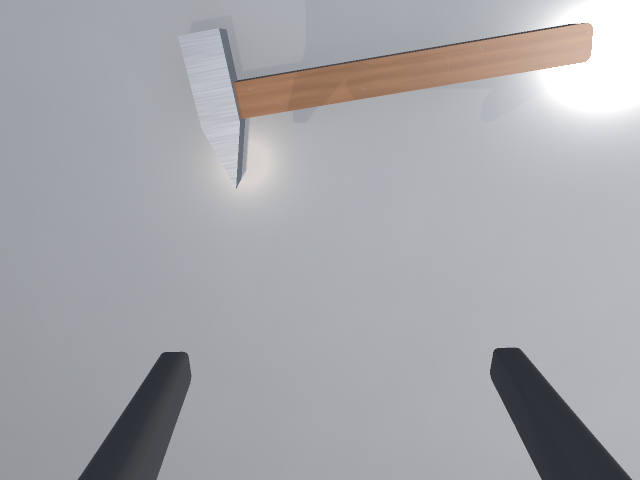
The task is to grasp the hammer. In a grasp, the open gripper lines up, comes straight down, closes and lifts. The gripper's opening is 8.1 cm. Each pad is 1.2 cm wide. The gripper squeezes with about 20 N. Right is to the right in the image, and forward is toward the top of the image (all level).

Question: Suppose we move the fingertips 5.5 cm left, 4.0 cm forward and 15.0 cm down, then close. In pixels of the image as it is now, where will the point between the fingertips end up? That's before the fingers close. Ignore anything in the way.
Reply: (223, 121)

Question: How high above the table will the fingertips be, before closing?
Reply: 0.9 cm

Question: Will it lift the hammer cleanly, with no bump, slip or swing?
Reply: Yes

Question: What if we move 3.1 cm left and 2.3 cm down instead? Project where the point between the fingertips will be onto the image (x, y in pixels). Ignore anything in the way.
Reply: (237, 317)
